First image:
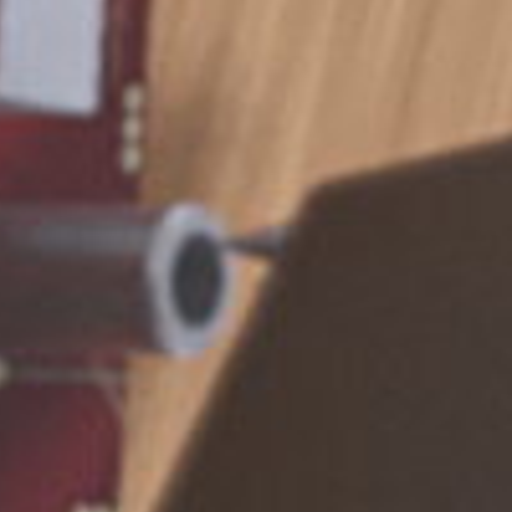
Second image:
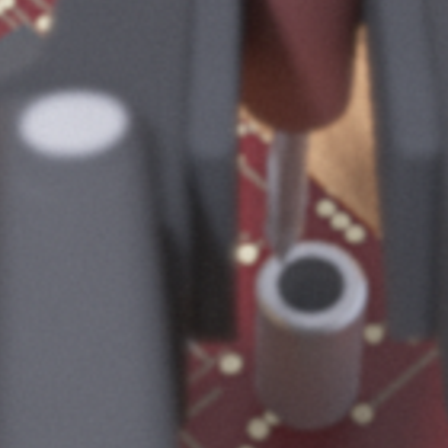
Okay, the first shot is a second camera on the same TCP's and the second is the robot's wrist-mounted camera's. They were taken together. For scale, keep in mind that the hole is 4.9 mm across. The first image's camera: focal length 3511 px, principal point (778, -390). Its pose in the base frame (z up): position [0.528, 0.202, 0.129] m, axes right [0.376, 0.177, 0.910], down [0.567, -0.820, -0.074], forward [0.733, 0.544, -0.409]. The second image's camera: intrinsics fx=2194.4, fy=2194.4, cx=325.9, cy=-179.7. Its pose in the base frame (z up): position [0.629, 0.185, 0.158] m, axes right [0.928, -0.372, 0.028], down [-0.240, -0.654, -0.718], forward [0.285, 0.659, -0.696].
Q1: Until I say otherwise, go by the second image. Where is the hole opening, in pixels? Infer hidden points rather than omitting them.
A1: (311, 284)
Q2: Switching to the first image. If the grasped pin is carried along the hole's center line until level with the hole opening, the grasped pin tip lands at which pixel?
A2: (183, 244)
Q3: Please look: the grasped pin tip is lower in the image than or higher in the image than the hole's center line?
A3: Higher
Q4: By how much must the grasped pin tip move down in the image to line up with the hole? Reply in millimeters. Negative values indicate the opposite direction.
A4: +1.7
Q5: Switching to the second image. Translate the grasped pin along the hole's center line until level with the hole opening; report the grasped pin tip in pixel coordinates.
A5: (280, 281)
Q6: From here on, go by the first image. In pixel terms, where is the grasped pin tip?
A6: (219, 244)
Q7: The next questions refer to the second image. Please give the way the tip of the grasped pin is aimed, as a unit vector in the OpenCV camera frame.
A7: [-0.06, 0.73, 0.68]
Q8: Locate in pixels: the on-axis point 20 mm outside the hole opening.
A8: (318, 103)
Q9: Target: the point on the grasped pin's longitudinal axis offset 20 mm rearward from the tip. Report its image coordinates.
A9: (296, 73)
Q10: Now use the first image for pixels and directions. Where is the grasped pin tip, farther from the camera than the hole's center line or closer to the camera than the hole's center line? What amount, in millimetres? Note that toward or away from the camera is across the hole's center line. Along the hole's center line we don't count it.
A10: Closer, 1.3 mm
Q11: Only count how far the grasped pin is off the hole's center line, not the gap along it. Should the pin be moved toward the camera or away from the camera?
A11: away from the camera
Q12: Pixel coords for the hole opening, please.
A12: (197, 280)
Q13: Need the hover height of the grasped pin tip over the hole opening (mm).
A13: 2.1 mm
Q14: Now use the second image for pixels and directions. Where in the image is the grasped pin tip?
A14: (280, 263)
